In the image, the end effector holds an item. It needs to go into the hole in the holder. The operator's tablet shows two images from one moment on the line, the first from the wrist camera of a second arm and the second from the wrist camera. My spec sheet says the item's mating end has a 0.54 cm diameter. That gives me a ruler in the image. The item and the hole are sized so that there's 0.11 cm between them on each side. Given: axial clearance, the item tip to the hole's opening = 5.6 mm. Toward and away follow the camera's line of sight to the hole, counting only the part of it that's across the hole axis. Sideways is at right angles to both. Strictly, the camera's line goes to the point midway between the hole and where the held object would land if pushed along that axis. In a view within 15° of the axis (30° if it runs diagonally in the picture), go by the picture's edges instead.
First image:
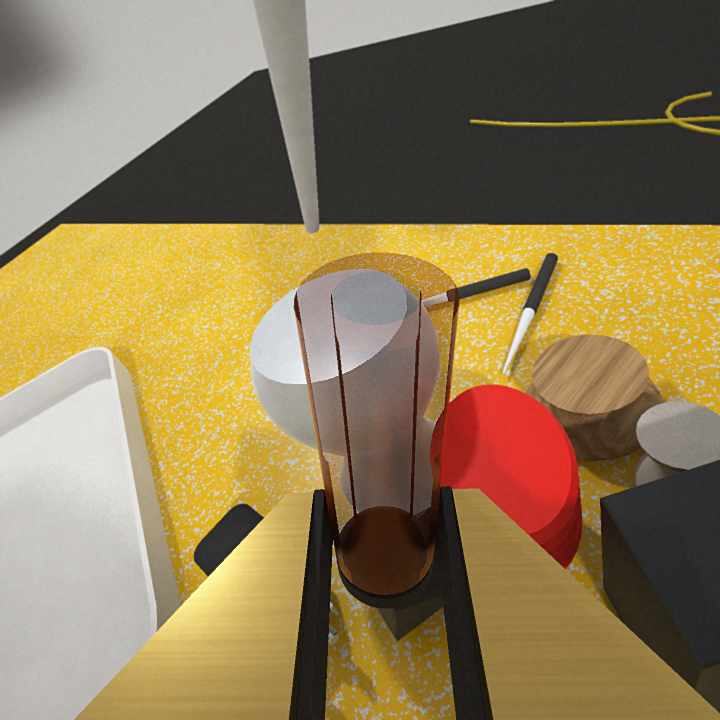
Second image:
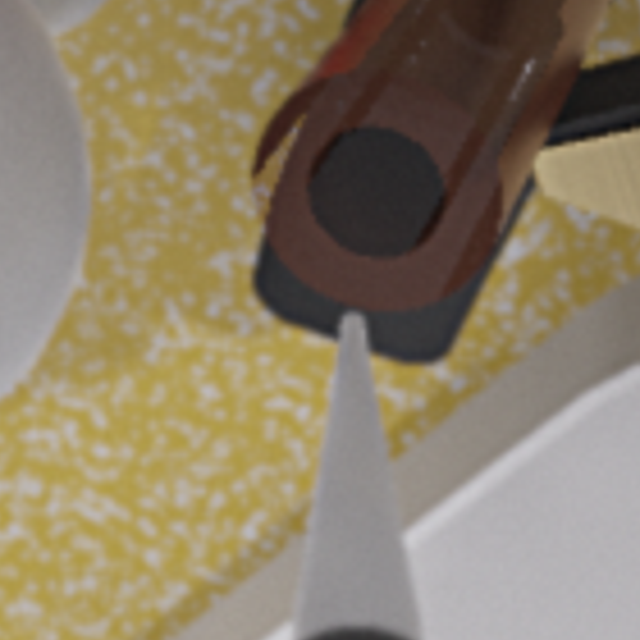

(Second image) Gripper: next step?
Tilt the item's back end 9° left and 12° away from the camera, pivoting on its leading end. Shift the item 2 mm left and 4 mm towards the camera. Then push it straight in.
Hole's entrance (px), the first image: (375, 296)
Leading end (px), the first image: (312, 228)
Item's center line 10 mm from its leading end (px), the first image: (295, 109)
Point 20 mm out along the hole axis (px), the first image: (366, 11)
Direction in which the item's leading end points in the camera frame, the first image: [0.03, 0.53, 0.85]
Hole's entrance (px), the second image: (375, 193)
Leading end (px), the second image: (352, 322)
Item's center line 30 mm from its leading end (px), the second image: (355, 560)
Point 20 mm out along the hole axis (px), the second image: (277, 347)
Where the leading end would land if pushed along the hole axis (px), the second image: (376, 280)
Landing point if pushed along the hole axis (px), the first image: (319, 287)
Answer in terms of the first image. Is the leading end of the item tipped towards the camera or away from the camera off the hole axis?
Away
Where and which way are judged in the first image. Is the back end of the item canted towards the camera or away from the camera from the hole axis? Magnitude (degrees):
Towards, 15°
